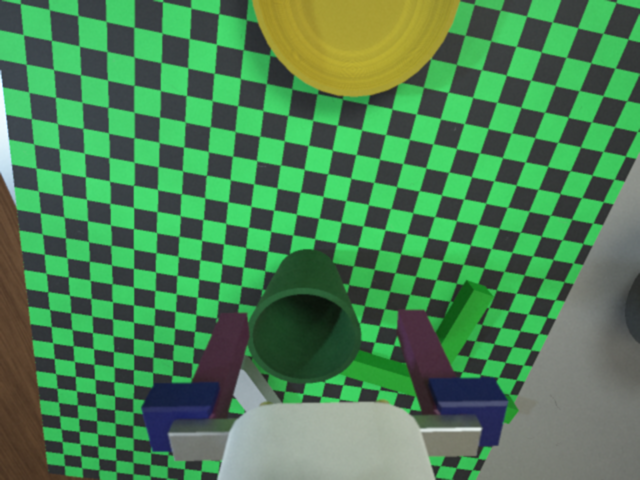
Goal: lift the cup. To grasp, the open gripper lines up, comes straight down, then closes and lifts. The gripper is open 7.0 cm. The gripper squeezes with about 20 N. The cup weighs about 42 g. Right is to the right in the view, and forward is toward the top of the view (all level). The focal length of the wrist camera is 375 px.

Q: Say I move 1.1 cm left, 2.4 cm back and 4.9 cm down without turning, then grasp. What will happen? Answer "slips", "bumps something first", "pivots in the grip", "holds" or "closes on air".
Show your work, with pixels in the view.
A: Open fingertips: (247, 310) and (360, 308)
Their height above the table: 4.4 cm
Way in: clear.
The fingers overlap it by 2.9 cm from their tips.
Width at the pads: 6.2 cm
Once gripped, the pads press on it head-on.
Weight: about 42 g
Center of mass: (306, 301), 0.1 cm horizontally from the middle of where it's gripped
The pads can hold that.
Answer: holds

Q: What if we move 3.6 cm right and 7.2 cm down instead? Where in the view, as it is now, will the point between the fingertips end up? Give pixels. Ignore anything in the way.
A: (377, 258)

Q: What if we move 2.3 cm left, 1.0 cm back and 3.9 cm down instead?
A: (282, 297)

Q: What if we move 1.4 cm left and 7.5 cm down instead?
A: (300, 255)

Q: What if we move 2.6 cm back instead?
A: (322, 365)
